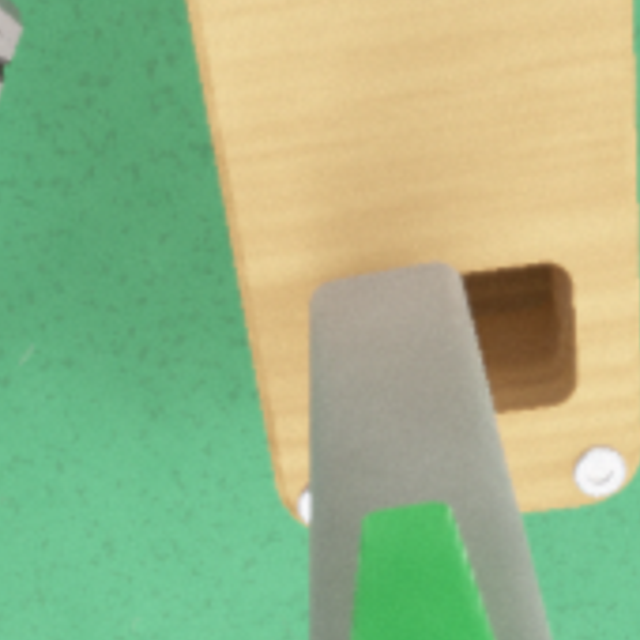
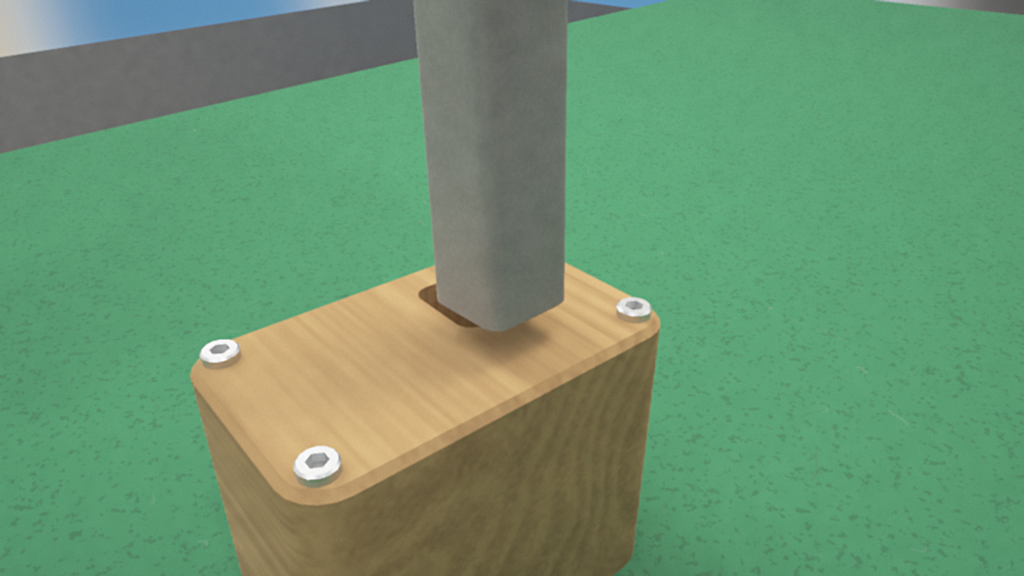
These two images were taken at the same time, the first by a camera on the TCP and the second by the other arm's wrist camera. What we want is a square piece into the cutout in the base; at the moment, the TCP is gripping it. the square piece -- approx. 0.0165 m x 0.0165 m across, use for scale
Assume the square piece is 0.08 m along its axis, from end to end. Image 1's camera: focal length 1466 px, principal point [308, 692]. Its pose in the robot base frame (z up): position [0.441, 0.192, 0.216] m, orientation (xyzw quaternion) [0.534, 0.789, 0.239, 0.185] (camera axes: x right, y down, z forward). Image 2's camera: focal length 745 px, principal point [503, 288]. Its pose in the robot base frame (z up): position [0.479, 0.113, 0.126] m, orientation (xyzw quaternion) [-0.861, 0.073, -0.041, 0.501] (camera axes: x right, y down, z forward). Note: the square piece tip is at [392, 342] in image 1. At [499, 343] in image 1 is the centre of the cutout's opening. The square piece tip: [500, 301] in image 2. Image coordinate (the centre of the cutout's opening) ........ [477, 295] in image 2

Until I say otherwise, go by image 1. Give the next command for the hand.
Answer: Tilt the square piece's rear end 2° left, pivoting on its tip. Move the square piece 1.2 cm right and 0.4 cm farther from the camera. Then guide it straight in.
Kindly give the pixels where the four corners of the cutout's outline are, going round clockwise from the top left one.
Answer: [414, 279], [572, 257], [580, 403], [431, 422]
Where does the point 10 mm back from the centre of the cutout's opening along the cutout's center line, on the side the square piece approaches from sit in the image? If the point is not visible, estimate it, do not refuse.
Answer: [505, 378]
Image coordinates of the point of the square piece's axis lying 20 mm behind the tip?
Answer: [402, 418]
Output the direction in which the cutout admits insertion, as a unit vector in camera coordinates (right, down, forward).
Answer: [0.04, -0.58, 0.82]
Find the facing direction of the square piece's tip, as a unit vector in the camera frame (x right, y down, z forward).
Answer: [0.00, -0.57, 0.82]
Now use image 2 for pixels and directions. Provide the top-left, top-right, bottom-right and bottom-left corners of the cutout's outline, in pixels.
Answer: [411, 292], [484, 264], [543, 298], [467, 332]
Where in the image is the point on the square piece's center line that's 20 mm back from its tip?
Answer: [496, 187]
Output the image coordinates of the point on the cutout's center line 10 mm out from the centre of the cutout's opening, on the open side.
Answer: [475, 246]
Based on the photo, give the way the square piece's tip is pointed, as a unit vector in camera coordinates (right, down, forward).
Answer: [0.03, 0.88, 0.47]
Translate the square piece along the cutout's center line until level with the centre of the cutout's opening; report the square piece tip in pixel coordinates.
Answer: [501, 329]
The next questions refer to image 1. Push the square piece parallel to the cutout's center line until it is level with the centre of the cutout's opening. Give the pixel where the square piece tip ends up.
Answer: [392, 323]
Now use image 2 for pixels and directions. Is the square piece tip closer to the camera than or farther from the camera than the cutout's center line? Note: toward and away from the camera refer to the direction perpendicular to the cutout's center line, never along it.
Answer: closer
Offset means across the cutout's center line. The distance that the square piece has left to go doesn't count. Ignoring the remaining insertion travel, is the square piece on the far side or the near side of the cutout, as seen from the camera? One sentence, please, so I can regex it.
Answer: It is on the near side.
